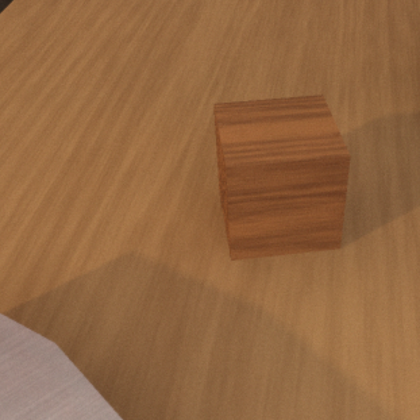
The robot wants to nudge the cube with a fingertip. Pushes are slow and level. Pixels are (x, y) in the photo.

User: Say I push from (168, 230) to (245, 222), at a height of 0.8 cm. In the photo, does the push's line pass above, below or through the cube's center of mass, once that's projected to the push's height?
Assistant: Below it

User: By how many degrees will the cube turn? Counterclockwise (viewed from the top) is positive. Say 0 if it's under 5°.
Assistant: 6
